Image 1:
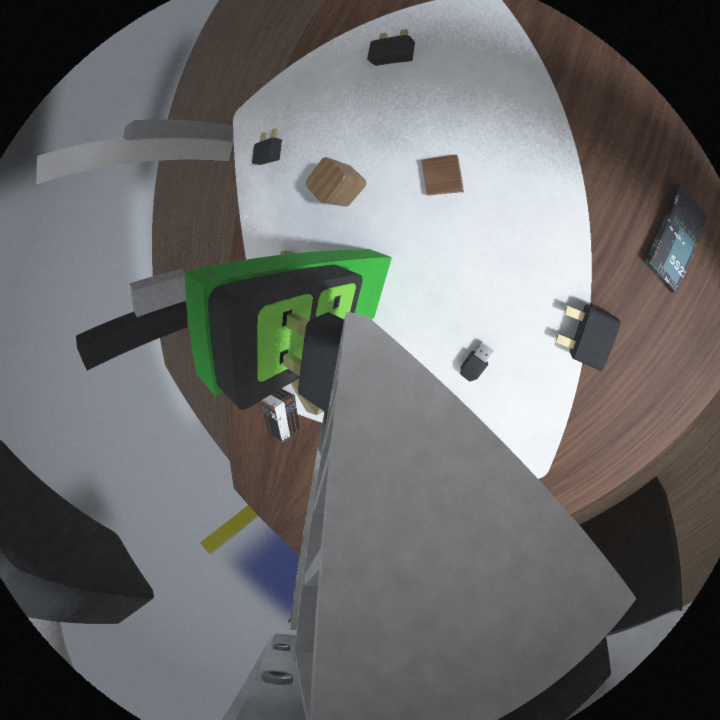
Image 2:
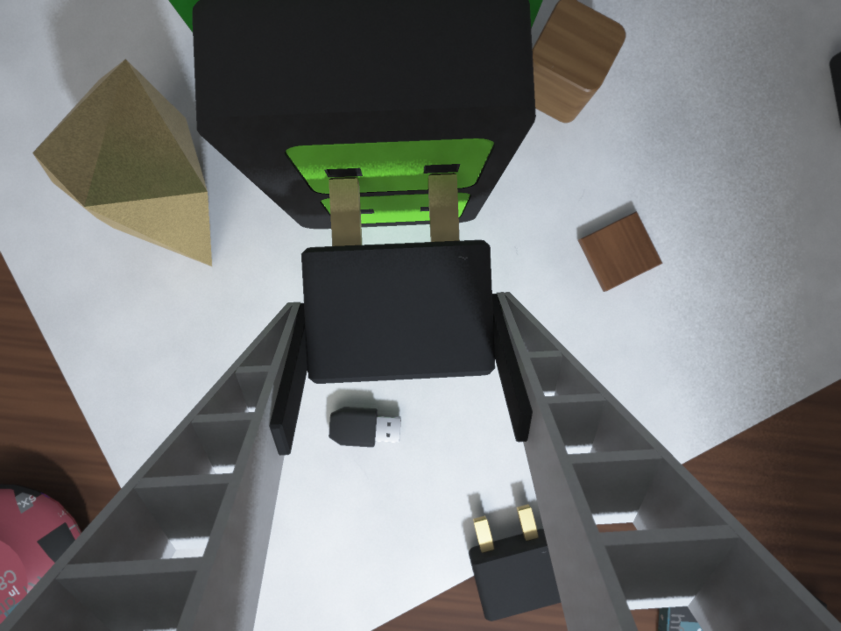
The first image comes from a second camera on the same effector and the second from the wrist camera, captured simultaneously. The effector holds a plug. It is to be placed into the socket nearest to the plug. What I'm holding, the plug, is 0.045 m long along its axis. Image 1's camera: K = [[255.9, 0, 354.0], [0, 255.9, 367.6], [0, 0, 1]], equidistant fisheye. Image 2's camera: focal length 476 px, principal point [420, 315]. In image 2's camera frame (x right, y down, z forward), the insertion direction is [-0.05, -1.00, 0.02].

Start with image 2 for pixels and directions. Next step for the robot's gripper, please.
Tilt the plug's rear end 3.3° towards the camera, pivoting on its leading end. Then guide it straight in.
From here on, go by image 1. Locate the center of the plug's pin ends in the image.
[287, 339]
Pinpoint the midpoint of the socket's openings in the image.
[285, 338]
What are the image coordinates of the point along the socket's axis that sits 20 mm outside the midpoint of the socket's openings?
[315, 358]
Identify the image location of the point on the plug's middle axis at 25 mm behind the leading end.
[327, 364]
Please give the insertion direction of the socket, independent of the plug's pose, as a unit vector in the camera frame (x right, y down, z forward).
[-0.79, -0.49, 0.36]
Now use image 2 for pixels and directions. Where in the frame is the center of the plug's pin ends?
[393, 177]
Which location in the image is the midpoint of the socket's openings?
[392, 170]
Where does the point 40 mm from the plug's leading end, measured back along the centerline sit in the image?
[401, 354]
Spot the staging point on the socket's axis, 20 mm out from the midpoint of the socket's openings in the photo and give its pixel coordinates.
[397, 259]
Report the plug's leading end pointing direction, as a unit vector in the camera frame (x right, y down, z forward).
[-0.05, -1.00, -0.04]
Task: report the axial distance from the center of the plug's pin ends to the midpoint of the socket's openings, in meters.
0.001 m
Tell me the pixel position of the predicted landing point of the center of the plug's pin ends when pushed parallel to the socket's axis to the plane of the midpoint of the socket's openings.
[392, 170]
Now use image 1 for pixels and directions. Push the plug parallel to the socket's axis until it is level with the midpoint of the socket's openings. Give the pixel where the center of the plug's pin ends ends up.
[285, 338]
